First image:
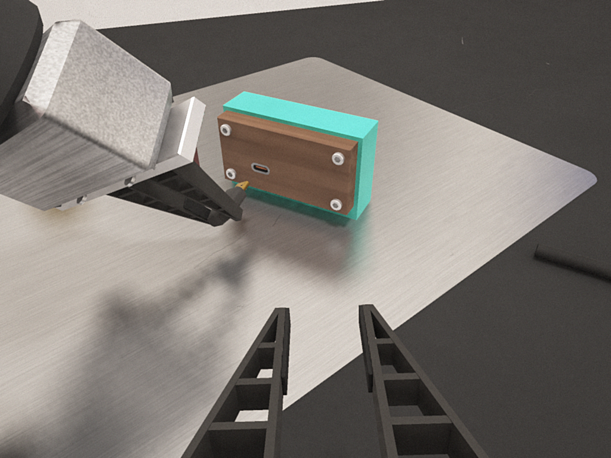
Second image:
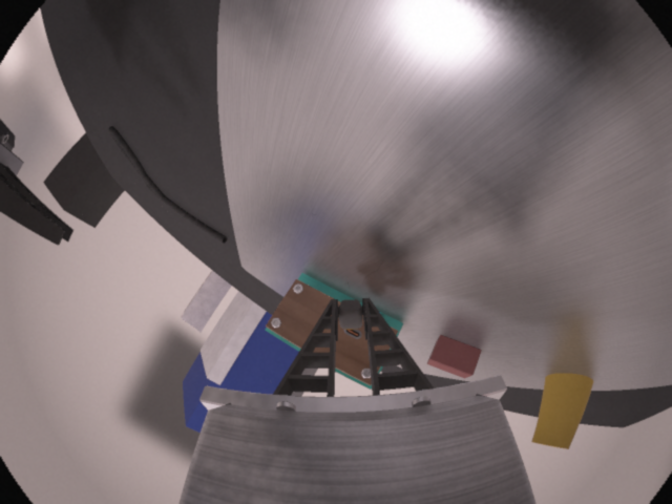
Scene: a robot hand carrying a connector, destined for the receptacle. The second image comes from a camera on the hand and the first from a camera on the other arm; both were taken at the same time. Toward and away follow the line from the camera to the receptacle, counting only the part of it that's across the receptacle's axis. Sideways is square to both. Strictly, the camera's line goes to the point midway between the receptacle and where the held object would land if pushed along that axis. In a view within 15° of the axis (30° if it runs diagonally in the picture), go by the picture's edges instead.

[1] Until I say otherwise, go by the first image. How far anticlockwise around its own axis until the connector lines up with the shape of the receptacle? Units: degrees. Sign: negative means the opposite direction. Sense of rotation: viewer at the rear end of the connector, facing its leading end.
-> -30
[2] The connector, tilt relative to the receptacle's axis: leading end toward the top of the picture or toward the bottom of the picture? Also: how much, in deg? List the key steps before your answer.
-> Leading end at (243, 184)
20 mm back along its center line: (223, 210)
If it were straight, that would be at (219, 205)
The difference has a component of 6.3 px toward the bottom of the picture
At about 2.2 px/mm, that's 6.3 / 2.2 = 2.9 mm
Its rear end leans asin(2.9 / 20) = 8° that way, so its leading end points toward the top of the picture
Answer: 8° up
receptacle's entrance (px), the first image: (260, 168)
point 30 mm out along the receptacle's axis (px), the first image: (227, 198)
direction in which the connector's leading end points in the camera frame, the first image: [0.37, -0.67, 0.64]
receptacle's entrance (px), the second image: (352, 332)
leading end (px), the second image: (351, 327)
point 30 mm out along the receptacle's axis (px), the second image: (354, 321)
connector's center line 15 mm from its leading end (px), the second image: (350, 316)
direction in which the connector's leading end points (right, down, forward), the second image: [0.05, 0.58, 0.81]
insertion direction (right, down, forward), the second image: [0.02, 0.46, 0.89]
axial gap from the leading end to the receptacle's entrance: 17.3 mm
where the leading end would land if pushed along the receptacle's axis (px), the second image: (350, 333)
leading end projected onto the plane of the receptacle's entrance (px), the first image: (261, 167)
